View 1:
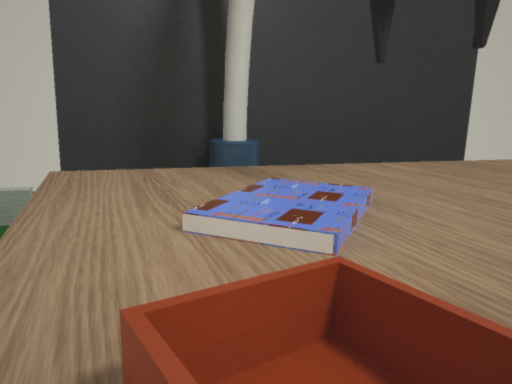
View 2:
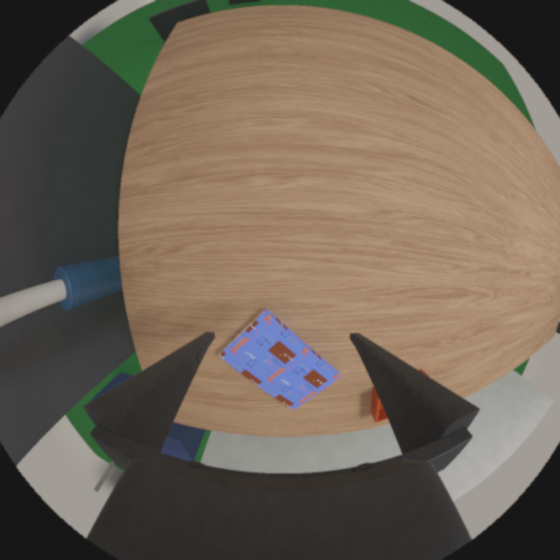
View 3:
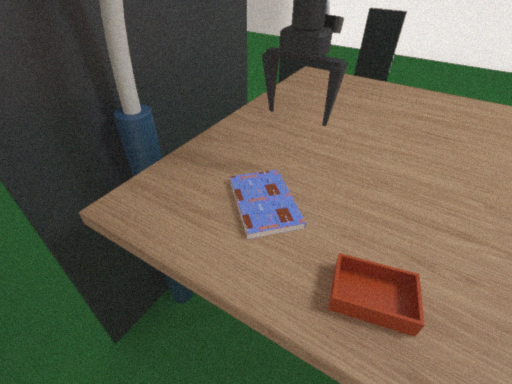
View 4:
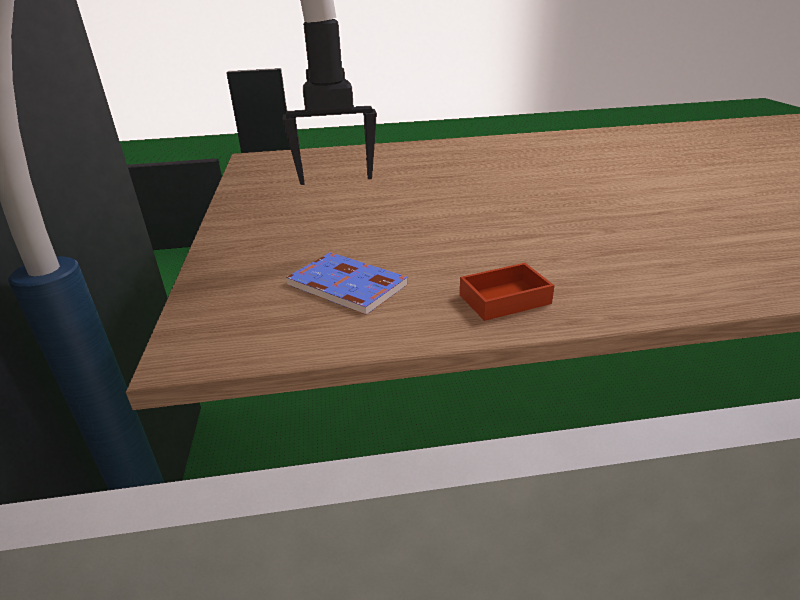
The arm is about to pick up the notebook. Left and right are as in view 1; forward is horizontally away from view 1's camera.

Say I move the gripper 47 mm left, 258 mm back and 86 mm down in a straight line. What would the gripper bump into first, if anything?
Nothing
